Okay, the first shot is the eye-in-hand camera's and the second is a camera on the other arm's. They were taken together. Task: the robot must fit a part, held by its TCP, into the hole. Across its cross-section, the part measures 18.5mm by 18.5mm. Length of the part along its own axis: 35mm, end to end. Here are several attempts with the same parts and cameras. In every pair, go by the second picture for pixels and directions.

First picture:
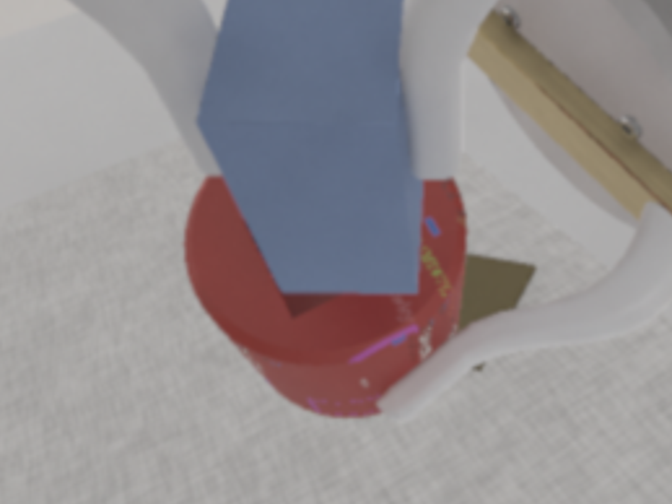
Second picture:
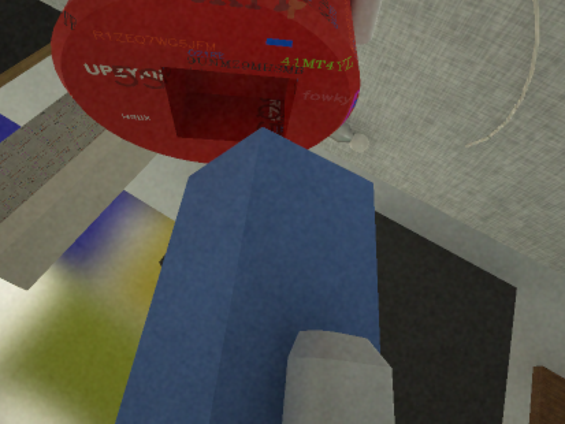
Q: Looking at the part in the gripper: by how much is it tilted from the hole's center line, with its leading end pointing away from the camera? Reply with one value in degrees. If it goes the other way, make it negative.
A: 0.8
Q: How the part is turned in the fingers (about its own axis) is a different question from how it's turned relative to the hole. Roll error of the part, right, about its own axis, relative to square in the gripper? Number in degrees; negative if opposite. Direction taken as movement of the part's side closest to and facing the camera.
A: 0.0
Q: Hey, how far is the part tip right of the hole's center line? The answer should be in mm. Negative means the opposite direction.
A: 7.9
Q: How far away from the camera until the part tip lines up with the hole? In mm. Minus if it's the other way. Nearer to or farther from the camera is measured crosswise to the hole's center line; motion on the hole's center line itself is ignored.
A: 3.3

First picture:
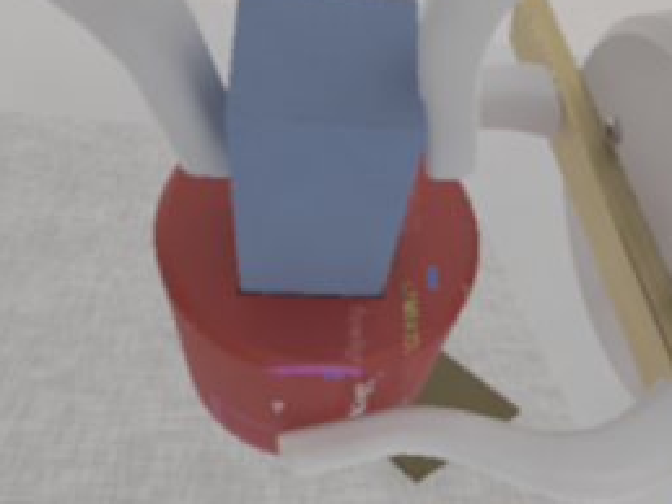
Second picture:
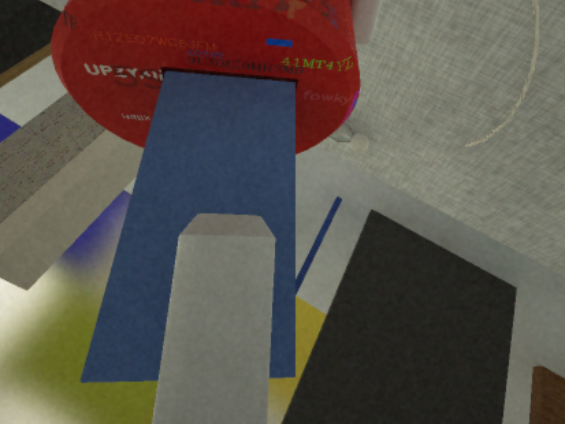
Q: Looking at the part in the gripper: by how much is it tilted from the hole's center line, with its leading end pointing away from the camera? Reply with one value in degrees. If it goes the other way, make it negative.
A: 0.0
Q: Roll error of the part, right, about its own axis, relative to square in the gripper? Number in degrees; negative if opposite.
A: -5.7
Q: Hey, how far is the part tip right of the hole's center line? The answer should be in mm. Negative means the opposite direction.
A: 0.1
